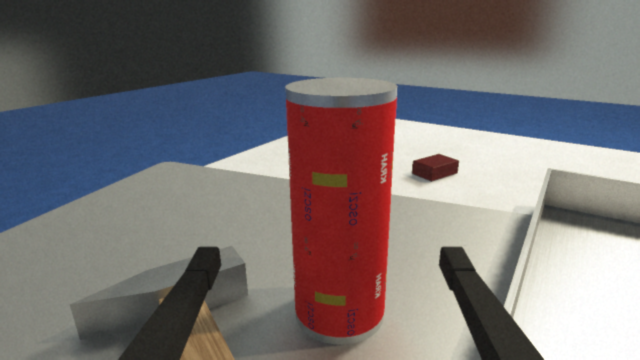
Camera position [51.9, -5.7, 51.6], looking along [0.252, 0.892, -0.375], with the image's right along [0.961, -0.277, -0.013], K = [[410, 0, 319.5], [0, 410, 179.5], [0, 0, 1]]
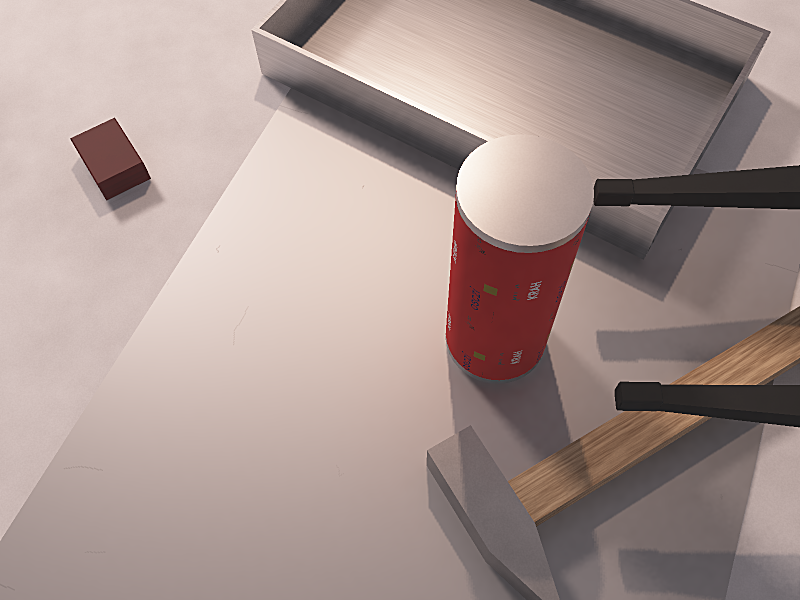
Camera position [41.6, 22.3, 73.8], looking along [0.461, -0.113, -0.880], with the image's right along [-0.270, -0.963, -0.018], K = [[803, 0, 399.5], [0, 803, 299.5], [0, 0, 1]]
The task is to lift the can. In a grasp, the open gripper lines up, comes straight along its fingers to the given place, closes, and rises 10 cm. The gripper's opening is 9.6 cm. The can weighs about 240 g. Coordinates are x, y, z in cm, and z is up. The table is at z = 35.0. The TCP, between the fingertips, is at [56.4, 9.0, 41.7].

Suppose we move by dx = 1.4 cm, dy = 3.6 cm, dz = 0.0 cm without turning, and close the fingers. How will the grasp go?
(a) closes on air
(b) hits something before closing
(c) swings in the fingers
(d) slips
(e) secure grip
e

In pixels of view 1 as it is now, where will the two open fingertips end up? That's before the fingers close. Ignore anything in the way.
[243, 216] and [425, 216]
